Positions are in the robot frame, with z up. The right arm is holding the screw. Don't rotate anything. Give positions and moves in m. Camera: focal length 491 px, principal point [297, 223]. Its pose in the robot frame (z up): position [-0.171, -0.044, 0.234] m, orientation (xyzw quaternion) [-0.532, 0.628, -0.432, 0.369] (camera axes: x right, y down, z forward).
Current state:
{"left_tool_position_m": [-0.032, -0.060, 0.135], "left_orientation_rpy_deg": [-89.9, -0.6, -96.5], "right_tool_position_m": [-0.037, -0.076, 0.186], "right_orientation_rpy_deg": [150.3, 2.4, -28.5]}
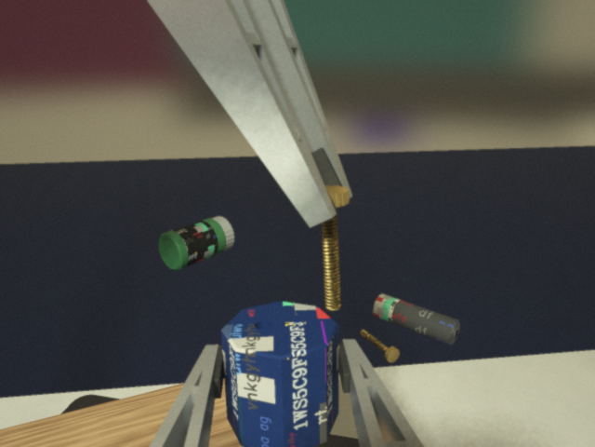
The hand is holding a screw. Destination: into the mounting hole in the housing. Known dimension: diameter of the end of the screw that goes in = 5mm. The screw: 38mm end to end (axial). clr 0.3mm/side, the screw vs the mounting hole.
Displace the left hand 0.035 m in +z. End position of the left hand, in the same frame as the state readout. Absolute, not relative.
[-0.032, -0.060, 0.170]
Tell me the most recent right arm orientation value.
[150.3, 2.4, -28.5]
